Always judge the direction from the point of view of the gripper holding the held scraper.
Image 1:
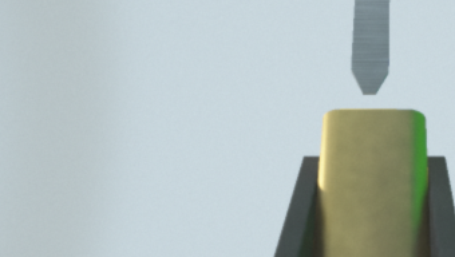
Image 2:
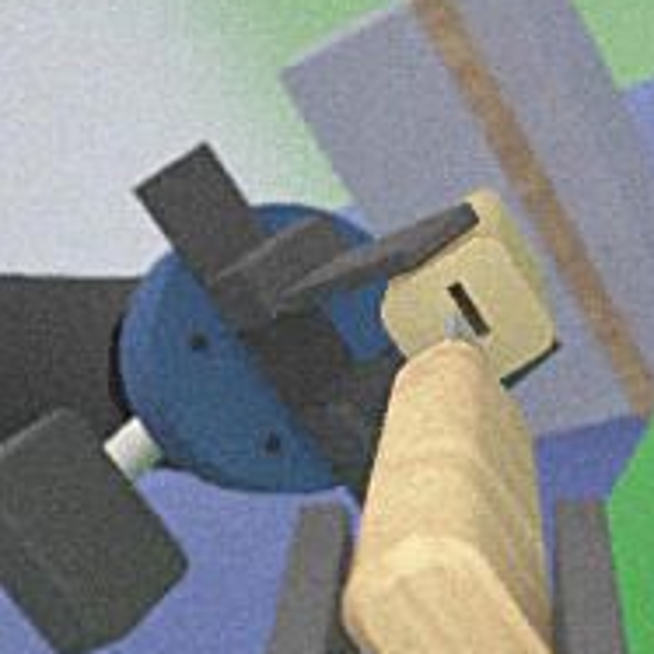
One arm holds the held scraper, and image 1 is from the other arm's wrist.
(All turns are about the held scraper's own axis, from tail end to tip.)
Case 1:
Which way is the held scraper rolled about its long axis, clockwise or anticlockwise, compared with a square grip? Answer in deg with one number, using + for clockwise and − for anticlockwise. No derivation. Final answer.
-31.4
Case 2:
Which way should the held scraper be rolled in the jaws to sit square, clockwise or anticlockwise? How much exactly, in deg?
clockwise, 31.4 degrees
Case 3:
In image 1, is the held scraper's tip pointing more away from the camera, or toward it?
toward
